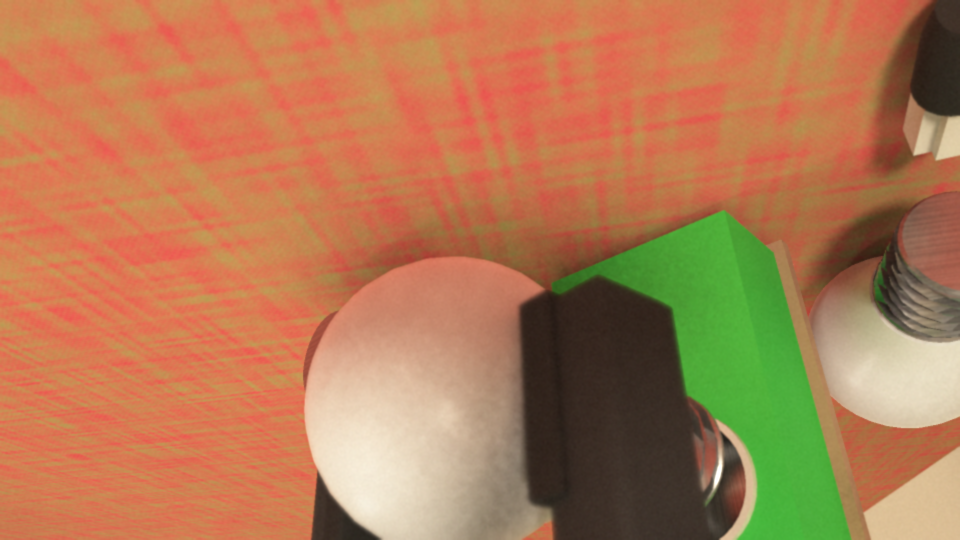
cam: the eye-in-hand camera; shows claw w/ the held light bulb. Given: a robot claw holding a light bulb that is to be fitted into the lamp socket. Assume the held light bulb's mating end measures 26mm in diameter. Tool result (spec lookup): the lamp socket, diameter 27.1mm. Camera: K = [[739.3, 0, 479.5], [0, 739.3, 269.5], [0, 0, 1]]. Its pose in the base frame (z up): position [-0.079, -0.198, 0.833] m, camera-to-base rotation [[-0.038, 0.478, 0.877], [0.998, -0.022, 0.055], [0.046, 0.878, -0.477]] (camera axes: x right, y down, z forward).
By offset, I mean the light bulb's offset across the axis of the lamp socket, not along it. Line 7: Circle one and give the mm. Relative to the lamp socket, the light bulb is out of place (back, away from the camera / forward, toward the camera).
Forward, toward the camera, 2.9 mm
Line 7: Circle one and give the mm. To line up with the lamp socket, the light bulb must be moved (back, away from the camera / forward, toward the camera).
Back, away from the camera, 2.9 mm
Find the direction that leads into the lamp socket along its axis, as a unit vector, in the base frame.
[0.72, 0.69, 0.00]
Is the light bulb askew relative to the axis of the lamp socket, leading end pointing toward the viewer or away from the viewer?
Toward
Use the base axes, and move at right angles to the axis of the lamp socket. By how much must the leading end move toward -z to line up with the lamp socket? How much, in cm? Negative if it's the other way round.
-0.25
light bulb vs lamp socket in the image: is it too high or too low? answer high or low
high
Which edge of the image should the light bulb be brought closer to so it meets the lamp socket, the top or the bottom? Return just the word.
bottom
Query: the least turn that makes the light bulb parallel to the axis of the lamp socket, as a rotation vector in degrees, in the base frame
[-2, 2, -9]
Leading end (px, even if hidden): (672,457)
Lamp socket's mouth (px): (684,482)
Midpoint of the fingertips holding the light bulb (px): (467,370)
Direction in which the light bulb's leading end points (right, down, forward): [0.78, 0.30, 0.55]
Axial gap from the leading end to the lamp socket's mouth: 1.22 cm
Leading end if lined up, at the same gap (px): (655,473)
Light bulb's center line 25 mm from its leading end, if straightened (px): (603,434)
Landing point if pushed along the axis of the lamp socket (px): (700,466)
